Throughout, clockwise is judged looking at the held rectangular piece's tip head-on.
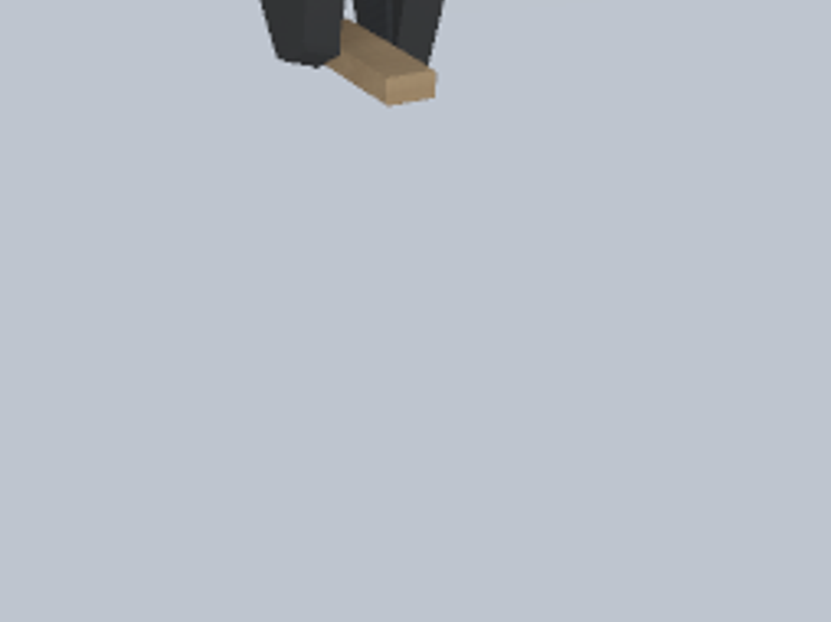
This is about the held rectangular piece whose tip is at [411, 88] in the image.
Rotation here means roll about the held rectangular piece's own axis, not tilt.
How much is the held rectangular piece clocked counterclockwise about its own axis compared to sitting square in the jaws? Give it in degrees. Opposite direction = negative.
+19
